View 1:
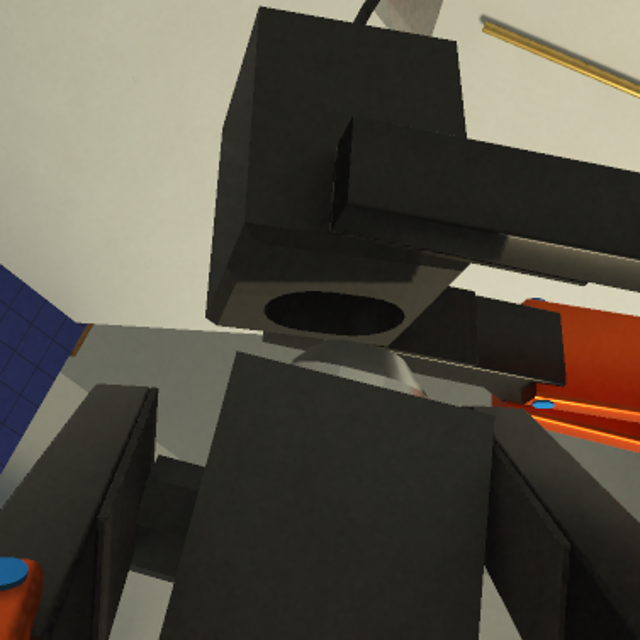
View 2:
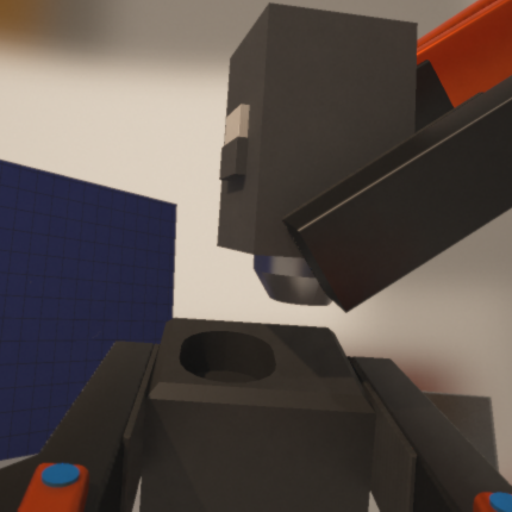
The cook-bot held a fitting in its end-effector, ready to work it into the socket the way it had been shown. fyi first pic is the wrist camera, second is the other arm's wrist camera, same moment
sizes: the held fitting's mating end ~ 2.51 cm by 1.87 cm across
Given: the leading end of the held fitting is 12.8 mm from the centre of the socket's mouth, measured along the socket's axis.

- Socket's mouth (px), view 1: (334, 314)
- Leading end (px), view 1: (360, 357)
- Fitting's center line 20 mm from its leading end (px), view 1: (338, 482)
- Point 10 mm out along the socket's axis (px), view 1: (334, 367)
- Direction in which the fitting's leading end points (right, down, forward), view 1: [0.23, -0.78, 0.58]
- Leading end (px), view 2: (298, 300)
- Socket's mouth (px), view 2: (227, 354)
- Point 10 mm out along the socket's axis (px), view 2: (230, 308)
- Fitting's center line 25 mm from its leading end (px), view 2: (304, 183)
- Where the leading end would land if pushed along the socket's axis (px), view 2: (294, 359)
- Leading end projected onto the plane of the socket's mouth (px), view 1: (359, 285)
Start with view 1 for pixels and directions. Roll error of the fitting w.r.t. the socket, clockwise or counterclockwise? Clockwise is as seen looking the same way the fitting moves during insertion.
Counterclockwise
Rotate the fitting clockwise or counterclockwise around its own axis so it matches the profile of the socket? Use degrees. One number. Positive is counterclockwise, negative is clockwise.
-9.7
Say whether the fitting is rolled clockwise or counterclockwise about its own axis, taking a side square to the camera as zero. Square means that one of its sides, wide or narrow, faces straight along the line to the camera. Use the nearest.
Clockwise
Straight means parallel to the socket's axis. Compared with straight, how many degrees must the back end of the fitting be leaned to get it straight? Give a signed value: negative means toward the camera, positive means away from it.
+3.8°
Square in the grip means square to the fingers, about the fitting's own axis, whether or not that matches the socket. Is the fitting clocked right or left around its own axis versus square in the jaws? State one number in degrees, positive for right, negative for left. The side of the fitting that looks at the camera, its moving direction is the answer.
0.2
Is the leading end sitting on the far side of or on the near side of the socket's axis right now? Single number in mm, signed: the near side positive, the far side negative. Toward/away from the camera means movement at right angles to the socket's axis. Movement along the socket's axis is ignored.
14
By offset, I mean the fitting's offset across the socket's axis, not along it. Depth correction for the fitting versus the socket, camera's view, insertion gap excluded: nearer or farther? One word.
farther
